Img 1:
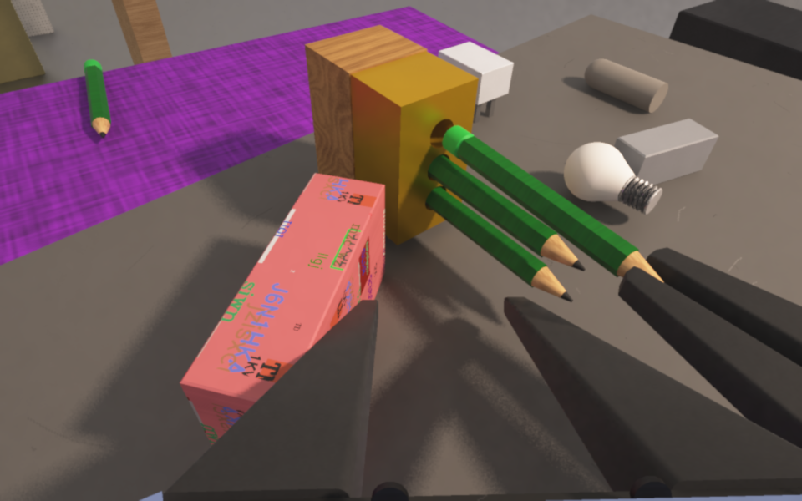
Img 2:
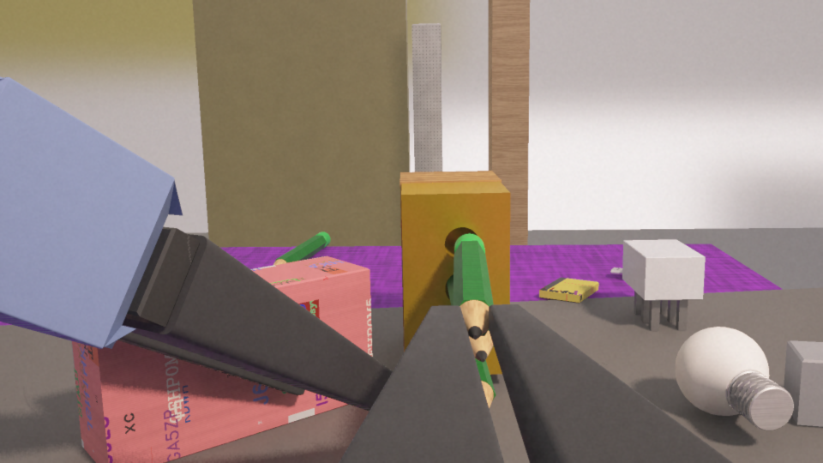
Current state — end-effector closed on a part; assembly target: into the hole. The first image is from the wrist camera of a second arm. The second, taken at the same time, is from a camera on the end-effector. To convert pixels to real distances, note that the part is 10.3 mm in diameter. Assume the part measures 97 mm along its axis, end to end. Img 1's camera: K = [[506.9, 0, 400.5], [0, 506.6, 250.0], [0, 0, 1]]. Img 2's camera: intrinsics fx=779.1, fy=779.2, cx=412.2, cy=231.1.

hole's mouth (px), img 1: (442, 133)
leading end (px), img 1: (451, 136)
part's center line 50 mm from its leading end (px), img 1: (545, 204)
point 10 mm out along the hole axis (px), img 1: (459, 145)
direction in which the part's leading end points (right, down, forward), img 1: [-0.56, -0.58, 0.59]
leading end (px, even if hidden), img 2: (469, 247)
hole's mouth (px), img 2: (462, 244)
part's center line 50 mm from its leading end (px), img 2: (471, 284)
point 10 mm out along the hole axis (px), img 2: (464, 250)
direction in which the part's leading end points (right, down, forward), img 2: [0.06, -0.18, 0.98]
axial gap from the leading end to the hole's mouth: 3.0 mm
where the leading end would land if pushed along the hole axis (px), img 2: (468, 246)
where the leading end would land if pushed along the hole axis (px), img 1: (446, 133)
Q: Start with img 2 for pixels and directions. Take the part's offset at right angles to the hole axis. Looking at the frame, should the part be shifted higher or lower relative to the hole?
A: Higher
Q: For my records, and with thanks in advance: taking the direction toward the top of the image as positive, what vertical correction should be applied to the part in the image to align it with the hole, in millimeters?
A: +0.6 mm
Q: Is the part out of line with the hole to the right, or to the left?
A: right
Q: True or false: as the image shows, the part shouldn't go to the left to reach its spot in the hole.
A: False
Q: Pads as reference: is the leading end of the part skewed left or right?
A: right
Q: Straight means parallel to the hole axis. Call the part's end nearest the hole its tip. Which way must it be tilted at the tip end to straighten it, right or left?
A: left
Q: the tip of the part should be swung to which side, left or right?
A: left
